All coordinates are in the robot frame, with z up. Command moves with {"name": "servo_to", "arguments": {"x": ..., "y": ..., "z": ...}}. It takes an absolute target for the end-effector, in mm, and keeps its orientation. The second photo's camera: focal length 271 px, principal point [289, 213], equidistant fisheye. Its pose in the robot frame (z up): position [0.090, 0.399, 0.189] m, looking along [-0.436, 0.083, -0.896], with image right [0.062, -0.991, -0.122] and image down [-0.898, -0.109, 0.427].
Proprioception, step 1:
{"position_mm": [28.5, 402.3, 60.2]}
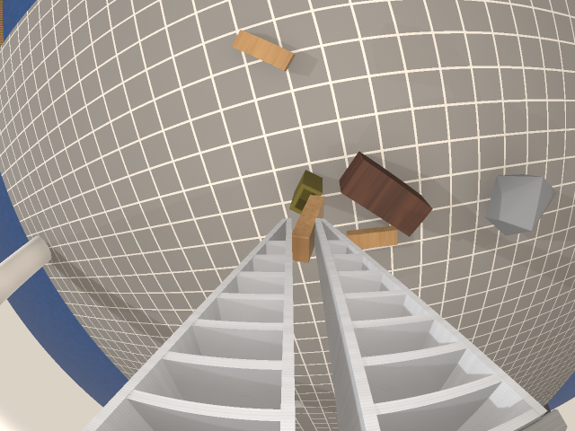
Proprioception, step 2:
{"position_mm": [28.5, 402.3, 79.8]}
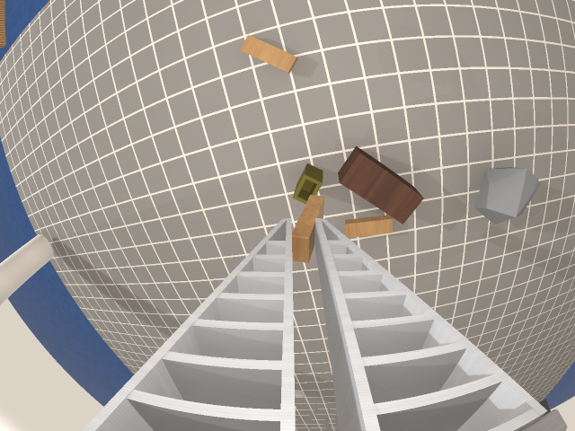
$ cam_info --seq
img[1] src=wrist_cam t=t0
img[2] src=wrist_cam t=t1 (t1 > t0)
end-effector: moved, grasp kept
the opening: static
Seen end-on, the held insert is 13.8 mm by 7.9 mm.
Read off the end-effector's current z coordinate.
79.8
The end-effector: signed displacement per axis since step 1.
[0.0, 0.0, 19.6]
